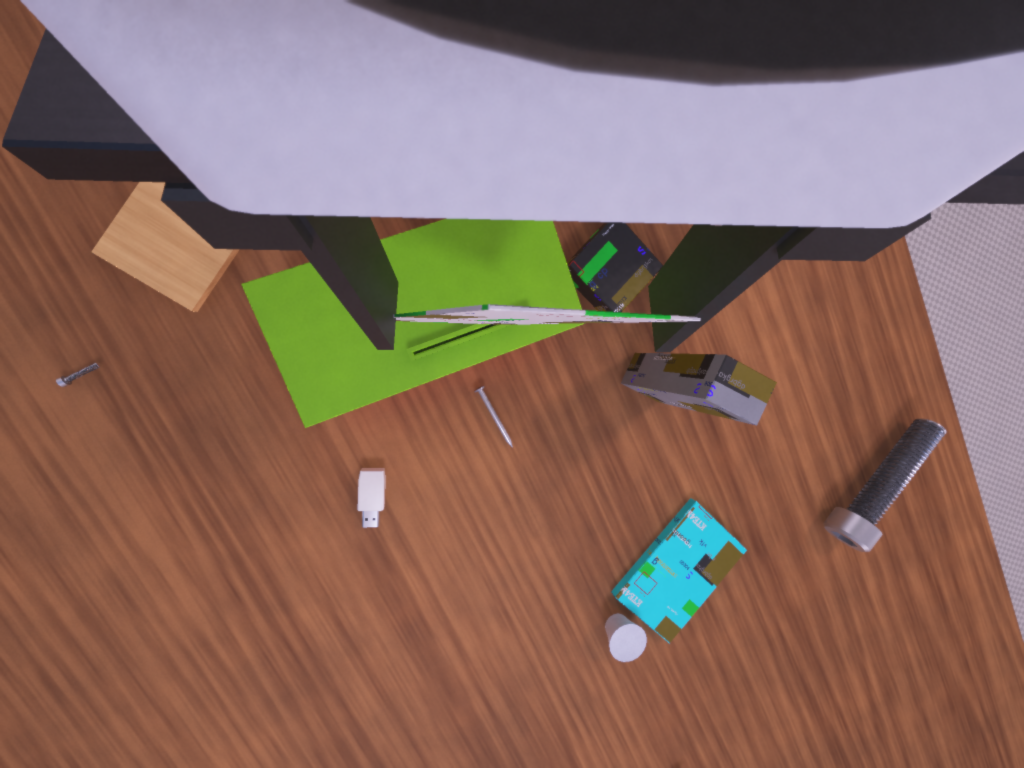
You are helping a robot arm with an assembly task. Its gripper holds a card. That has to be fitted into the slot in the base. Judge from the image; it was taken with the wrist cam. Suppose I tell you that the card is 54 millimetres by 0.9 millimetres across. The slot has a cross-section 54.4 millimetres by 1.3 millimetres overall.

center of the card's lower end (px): x=442, y=321
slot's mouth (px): x=470, y=332
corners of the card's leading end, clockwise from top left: x=370, y=317, x=503, y=322, x=503, y=324, x=370, y=320
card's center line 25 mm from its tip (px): x=472, y=320
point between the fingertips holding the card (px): x=525, y=318
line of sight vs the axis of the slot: 5°
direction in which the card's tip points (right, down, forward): [-0.52, -0.11, 0.85]
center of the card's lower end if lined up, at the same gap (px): x=479, y=329
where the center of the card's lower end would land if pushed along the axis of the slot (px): x=440, y=326
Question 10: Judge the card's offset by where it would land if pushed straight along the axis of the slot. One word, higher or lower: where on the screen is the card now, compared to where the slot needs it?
higher
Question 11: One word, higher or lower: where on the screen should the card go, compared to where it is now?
lower
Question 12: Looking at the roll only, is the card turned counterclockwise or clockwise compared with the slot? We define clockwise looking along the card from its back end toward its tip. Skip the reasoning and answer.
clockwise
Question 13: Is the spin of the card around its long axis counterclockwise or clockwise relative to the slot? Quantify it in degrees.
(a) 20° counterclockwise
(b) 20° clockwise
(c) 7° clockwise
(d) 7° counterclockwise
b
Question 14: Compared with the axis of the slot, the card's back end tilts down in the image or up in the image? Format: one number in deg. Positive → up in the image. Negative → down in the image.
-2
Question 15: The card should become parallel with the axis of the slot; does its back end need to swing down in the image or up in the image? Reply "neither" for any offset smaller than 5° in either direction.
neither
